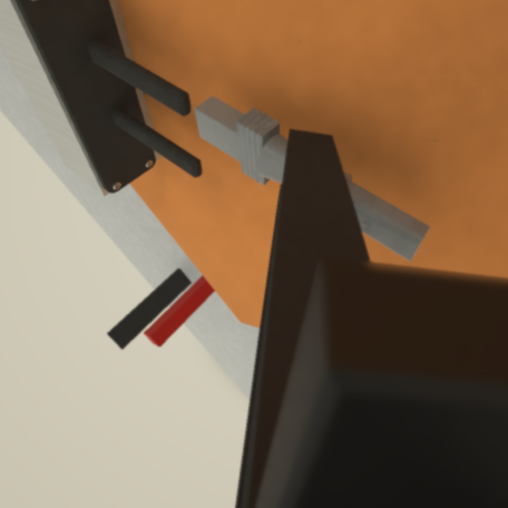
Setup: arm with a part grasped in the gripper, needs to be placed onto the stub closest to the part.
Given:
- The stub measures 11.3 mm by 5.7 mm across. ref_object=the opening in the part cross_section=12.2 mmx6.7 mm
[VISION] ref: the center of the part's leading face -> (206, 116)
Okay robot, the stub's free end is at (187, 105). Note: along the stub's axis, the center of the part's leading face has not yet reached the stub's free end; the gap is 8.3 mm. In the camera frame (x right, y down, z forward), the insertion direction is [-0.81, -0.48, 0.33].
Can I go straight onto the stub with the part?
Not yet. Turn the part 2 degrees clockwise, as seen from its tail end. Shift the part 3 mm toward the camera. Then slide it straight on.
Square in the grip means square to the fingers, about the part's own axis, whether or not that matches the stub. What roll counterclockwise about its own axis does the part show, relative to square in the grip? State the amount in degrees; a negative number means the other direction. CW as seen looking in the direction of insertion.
18
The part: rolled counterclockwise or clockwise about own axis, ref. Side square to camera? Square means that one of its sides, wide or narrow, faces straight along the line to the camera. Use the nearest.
clockwise
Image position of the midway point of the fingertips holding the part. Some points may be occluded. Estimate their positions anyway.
(303, 168)
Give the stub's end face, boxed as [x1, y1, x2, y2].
[183, 97, 190, 114]
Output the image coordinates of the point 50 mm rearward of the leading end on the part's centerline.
(307, 177)
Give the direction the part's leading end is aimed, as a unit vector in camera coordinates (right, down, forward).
[-0.81, -0.48, 0.33]
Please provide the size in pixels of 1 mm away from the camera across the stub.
1.7
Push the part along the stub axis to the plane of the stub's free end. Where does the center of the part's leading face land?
(191, 107)
